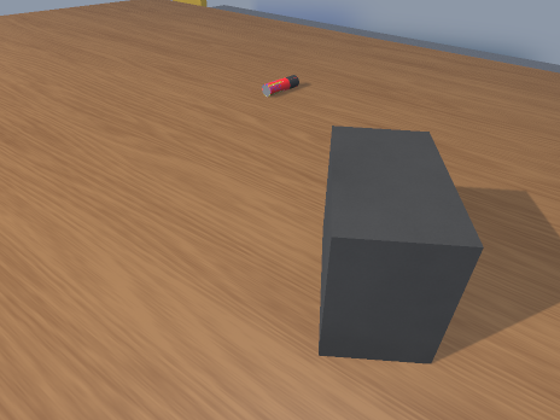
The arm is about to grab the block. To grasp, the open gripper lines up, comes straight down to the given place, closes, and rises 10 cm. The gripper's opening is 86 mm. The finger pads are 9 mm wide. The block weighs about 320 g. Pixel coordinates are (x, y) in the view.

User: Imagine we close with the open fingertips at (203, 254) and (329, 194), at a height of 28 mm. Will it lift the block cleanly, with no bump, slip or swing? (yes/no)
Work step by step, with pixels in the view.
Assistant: Way in: a finger hits the block at (343, 128).
Answer: no
